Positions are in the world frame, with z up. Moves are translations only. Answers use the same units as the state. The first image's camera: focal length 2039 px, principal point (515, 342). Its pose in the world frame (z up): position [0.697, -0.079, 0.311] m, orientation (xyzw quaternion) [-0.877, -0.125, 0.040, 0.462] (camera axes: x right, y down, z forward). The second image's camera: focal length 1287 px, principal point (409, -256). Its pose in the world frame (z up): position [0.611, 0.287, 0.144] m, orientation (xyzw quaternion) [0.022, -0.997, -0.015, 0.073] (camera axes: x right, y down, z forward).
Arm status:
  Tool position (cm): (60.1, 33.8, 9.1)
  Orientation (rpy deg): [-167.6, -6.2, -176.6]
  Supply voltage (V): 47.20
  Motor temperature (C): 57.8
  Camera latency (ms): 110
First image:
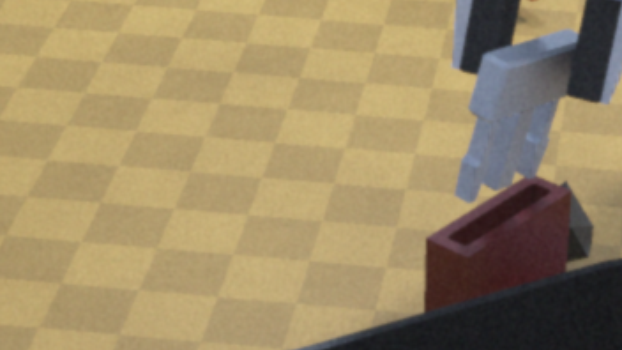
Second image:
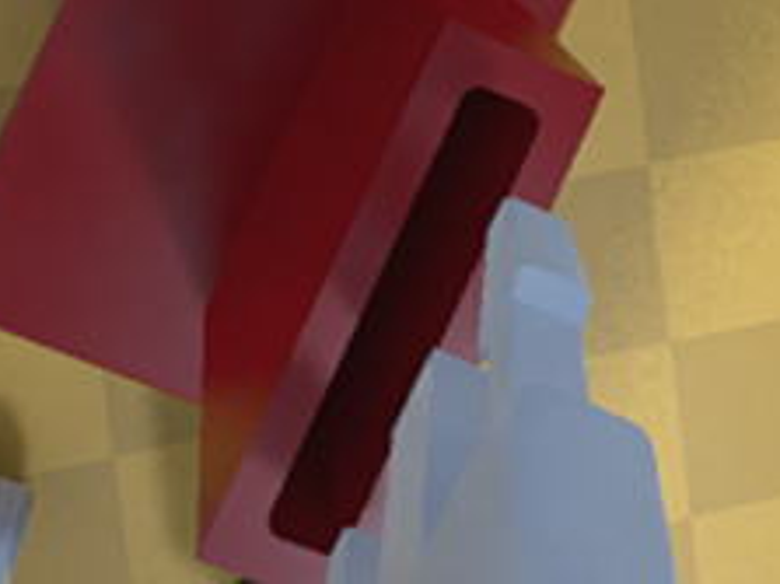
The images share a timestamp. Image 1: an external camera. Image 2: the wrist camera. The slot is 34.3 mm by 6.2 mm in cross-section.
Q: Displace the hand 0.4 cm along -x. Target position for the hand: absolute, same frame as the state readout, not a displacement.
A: (59.7, 33.8, 9.1)
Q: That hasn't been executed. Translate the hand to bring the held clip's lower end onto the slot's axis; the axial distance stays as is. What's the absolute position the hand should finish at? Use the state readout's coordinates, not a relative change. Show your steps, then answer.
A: Now at (60.1, 33.8, 9.1)
Move by (0.2, -0.2, 0.0)
x: 60.1 + 0.2 = 60.3
y: 33.8 - 0.2 = 33.6
z: 9.1 + 0.0 = 9.1
=> (60.3, 33.6, 9.1)
